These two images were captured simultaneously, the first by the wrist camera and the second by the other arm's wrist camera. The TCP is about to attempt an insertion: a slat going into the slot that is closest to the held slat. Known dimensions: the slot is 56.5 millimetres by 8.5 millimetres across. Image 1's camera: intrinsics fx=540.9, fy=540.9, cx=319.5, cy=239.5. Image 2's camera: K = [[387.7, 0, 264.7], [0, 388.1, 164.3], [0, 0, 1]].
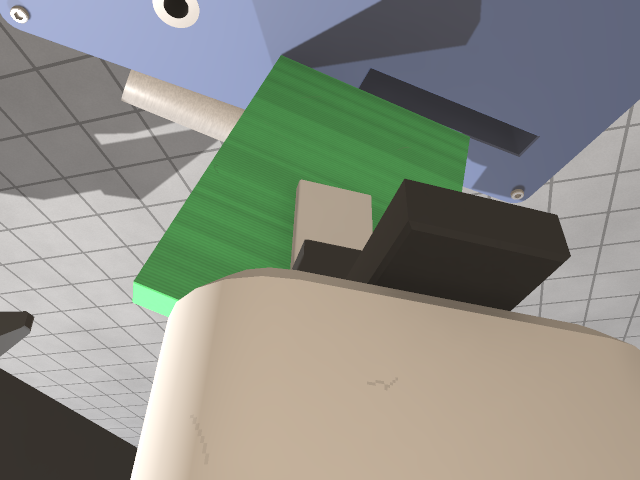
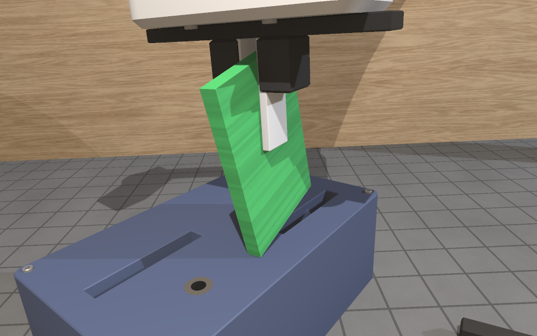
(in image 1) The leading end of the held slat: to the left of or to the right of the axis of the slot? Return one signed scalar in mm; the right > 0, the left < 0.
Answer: -21.2

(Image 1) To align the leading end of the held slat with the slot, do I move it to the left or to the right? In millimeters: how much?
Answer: 21.2 mm right

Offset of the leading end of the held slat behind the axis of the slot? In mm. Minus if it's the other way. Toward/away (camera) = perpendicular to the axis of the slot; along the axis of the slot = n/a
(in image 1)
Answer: -13.2

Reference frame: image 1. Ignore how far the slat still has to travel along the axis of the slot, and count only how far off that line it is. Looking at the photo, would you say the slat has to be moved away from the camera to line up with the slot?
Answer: Yes

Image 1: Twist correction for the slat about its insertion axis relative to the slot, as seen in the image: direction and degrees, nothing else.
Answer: clockwise 7°

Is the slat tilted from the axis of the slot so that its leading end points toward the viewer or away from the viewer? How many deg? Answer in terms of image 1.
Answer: 8 degrees away

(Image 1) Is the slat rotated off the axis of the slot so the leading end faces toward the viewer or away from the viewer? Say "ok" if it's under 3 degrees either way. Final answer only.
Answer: Away

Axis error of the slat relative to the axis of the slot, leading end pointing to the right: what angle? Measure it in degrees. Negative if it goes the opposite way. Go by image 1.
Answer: 12

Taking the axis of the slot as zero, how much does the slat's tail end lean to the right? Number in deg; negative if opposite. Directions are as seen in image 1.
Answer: -12

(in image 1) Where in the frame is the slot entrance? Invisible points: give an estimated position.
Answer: (450, 115)

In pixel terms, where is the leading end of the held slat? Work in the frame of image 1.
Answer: (371, 105)

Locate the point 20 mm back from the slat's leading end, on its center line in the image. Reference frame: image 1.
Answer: (355, 150)

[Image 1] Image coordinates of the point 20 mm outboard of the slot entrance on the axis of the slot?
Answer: (458, 164)

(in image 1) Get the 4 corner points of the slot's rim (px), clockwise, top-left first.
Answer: (370, 68), (538, 136), (519, 155), (356, 92)

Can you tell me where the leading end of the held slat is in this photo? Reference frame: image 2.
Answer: (282, 216)

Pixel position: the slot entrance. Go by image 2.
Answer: (306, 209)

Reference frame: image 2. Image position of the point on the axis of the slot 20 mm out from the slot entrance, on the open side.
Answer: (306, 175)

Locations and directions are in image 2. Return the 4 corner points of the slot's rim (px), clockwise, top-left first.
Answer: (269, 228), (325, 190), (338, 193), (283, 233)

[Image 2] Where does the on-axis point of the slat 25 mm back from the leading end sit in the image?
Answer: (273, 175)

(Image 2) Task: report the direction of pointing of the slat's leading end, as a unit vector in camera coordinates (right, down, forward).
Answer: [0.19, 0.83, 0.52]

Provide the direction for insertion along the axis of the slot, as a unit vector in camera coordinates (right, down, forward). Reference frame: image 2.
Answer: [0.04, 0.94, 0.34]

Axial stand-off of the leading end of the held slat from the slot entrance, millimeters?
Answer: 7.0 mm

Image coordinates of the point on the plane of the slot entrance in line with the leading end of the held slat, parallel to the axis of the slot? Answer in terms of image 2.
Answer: (282, 229)

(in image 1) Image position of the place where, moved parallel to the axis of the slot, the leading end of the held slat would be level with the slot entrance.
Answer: (371, 89)
